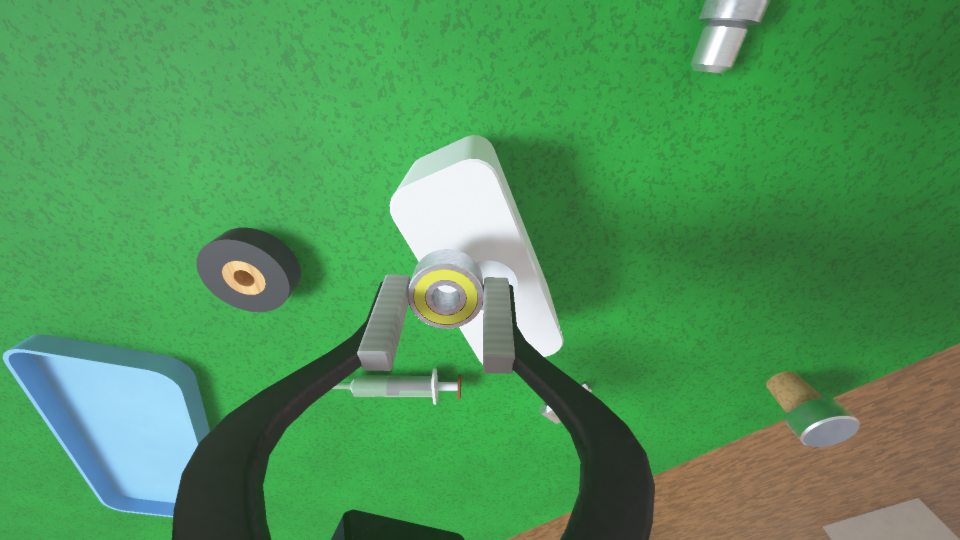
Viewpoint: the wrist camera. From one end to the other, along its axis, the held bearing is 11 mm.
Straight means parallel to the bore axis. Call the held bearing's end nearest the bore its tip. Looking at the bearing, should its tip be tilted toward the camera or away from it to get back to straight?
toward

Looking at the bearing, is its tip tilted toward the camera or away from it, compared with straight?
away

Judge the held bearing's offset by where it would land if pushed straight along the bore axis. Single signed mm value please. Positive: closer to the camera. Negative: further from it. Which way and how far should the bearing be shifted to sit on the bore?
-11

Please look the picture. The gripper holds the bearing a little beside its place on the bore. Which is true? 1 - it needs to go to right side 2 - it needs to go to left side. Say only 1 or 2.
1

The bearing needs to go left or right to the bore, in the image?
Right
